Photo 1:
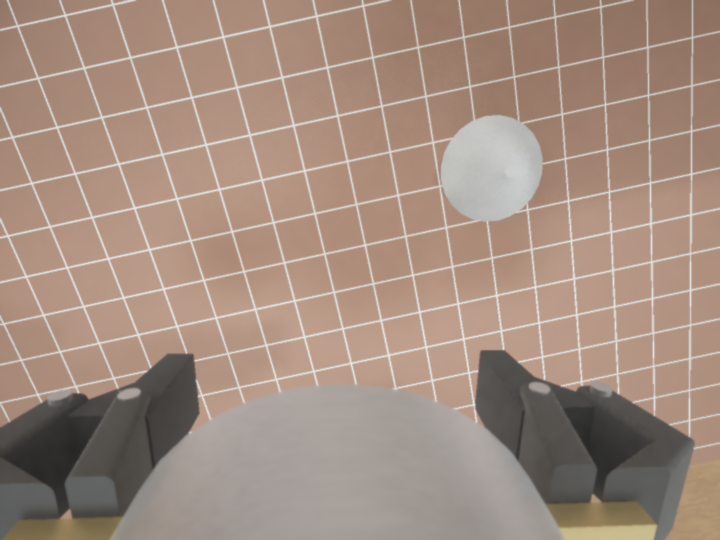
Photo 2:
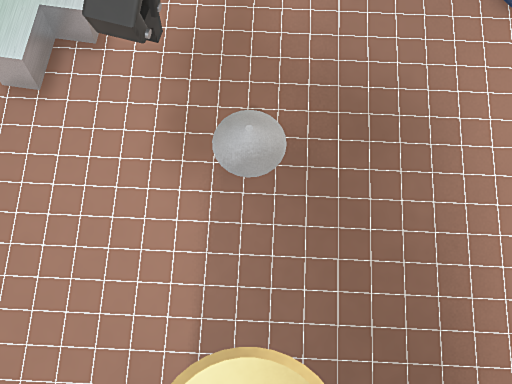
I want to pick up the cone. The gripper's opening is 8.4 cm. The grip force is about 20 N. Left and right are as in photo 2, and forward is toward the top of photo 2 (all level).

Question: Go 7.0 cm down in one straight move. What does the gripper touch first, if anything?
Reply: The table
